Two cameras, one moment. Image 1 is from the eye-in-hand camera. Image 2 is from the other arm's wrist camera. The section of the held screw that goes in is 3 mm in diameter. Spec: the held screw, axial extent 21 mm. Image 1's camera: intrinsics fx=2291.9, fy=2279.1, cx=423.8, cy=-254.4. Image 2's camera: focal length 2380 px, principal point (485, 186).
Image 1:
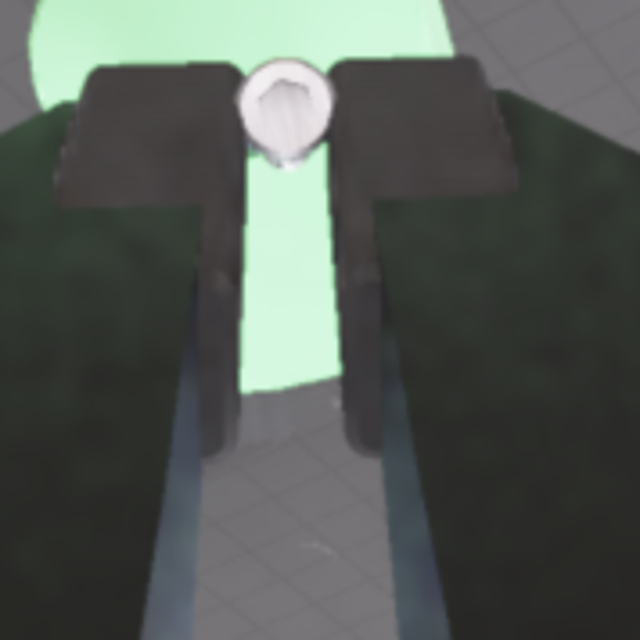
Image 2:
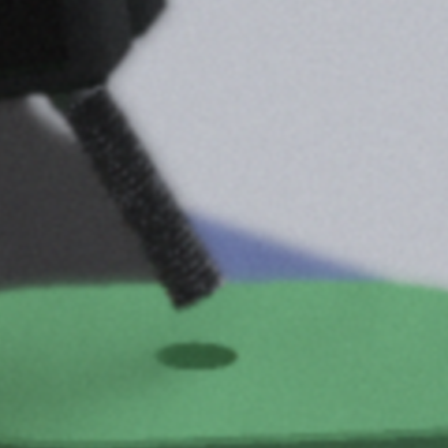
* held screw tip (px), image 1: (286, 143)
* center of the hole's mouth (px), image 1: (243, 128)
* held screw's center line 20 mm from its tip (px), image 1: (285, 108)
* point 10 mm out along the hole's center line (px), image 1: (235, 218)
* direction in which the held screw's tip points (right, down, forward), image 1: [-0.06, 0.25, 0.97]
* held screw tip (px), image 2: (201, 295)
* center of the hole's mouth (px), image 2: (196, 356)
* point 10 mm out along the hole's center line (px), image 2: (200, 145)
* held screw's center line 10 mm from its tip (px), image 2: (90, 112)
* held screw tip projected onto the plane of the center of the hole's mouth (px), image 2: (200, 338)
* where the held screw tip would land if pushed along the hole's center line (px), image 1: (287, 126)

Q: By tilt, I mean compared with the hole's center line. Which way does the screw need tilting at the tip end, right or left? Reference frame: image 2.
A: Left

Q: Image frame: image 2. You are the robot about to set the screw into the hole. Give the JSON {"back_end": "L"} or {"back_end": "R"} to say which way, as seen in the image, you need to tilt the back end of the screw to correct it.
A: {"back_end": "R"}

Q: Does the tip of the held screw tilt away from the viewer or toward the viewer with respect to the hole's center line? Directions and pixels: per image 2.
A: toward

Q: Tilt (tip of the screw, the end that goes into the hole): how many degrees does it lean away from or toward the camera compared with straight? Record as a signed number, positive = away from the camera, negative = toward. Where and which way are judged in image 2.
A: -6°

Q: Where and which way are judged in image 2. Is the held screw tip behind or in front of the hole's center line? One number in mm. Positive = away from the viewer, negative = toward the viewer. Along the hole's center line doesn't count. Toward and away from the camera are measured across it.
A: +2.4
